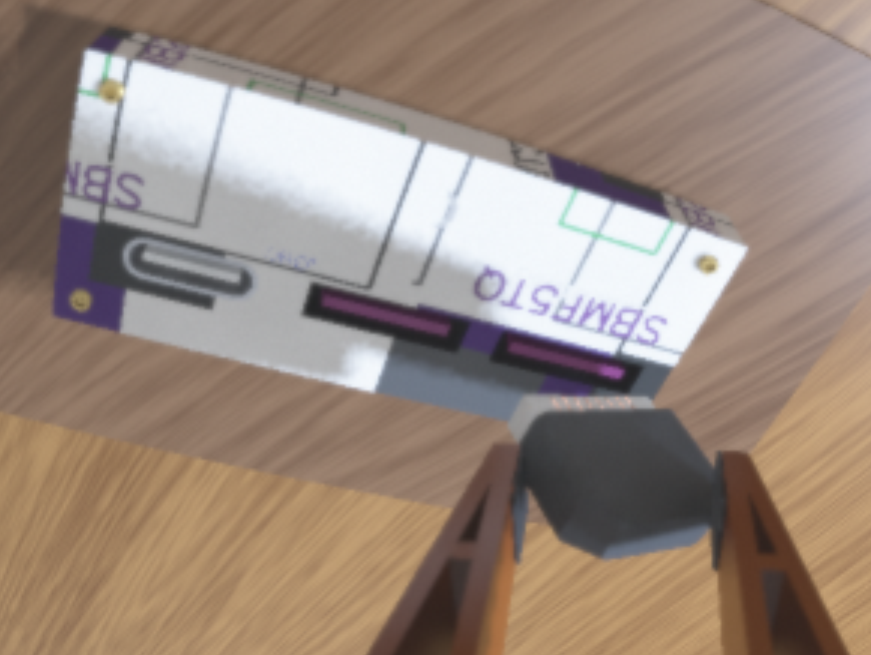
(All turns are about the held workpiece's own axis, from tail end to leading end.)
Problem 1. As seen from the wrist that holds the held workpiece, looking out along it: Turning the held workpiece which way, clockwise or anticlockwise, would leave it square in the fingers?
anticlockwise
